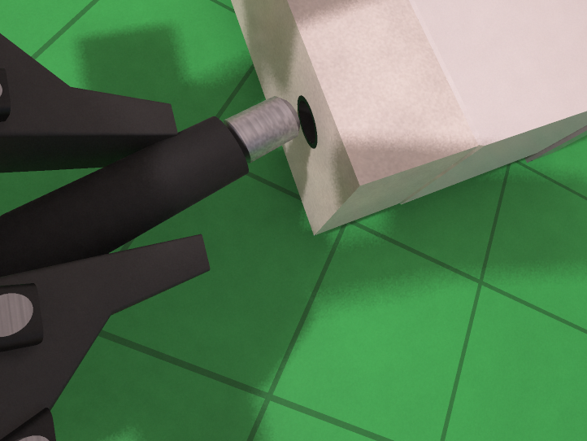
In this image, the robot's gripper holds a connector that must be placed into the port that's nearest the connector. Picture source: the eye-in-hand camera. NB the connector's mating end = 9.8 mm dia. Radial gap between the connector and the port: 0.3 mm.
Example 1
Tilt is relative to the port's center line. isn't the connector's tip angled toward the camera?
no
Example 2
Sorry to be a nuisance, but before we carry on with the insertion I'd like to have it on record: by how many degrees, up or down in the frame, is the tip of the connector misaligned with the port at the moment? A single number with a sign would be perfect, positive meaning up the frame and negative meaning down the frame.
+14°
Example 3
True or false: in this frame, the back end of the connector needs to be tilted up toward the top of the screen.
True
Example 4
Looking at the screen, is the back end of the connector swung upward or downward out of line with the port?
downward
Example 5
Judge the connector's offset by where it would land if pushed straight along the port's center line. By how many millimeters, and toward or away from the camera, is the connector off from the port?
5.5 mm toward the camera.
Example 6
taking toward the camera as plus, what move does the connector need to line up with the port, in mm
-5.5 mm
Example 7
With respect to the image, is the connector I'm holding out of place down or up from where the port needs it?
up
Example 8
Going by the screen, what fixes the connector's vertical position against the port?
Bring it lower
